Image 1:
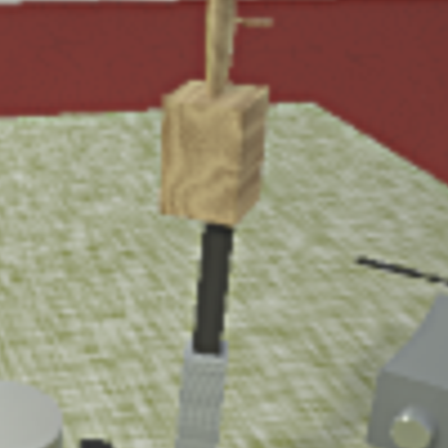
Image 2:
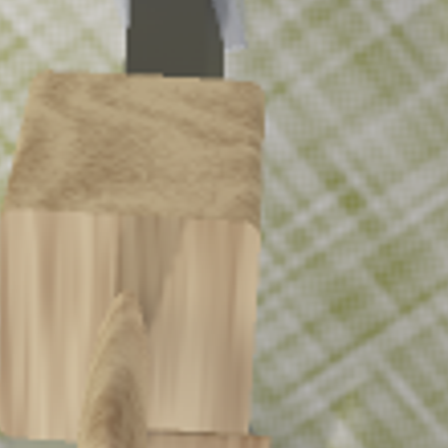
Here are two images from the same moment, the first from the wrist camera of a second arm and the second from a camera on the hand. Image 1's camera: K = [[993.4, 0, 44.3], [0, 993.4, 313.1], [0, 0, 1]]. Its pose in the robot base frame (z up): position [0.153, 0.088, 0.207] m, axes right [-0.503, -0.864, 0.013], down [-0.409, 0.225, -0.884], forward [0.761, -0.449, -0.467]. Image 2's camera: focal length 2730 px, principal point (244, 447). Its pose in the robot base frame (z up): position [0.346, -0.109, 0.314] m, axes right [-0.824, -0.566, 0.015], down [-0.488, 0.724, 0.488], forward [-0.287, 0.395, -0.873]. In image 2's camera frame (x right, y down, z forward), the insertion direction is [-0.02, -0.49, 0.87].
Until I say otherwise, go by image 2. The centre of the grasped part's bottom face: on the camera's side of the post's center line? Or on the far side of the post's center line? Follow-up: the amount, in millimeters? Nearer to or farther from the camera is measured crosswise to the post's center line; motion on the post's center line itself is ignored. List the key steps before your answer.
Image 2: leading end at (144, 181), post at (174, 155)
Image 1: leading end at (210, 206), post at (219, 221)
Let g be the gap along the axis, d the offset away from image 2's camera, and s the offset to the right in image 2
s ≈ -2.1 mm
In image 2 it looks 1.9 mm out along the axis: 0.39 g + 0.92 d + 0.01 s = 1.9
In image 1 it looks 3.0 mm out along the axis: 0.93 g - 0.36 d - 0.11 s = 3.0
Solving: g = 3.3 mm, d = 0.7 mm
So: Far side, 0.7 mm
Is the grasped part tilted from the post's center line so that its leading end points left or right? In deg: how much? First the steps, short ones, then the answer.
Leading end at (144, 181)
30 mm back along its center line: (120, 375)
If it were straight, that would be at (136, 371)
The difference has a component of 16.1 px left
At about 15.73 px/mm, that's 16.1 / 15.73 = 1.0 mm
Its rear end leans asin(1.0 / 30) = 2° that way, so its leading end points right
So: Right, 2°
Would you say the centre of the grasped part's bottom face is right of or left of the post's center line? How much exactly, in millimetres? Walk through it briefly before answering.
Leading end at (144, 181), post at (174, 155)
Gap along the axis ≈ 3.2 mm
Pushed straight on, it lands at (145, 164)
Its miss has a component of 28.6 px left
Scale that way ≈ 13.49 px/mm
Offset = 28.6 / 13.49 = 2.1 mm
So: Left, 2.1 mm
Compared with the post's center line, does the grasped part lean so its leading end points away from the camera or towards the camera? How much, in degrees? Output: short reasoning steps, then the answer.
If it were straight, the grasped part would be seen about 24° from end-on
It's seen about 24° from end-on
Its rear end leans 24 - 24 = 0°
So: 0°
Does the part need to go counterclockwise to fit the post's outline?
Yes
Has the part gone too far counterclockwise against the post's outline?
No
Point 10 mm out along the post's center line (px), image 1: (224, 176)
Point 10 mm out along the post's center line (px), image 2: (173, 211)
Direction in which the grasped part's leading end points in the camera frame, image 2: [0.02, -0.50, 0.87]
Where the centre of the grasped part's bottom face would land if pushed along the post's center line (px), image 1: (208, 221)
